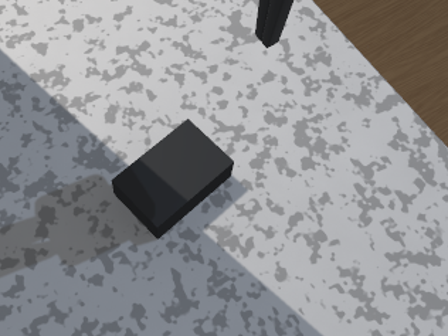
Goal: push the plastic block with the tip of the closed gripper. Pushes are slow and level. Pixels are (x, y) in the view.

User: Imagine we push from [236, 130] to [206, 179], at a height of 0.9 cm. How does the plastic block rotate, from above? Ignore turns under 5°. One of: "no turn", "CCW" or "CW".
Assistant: CW
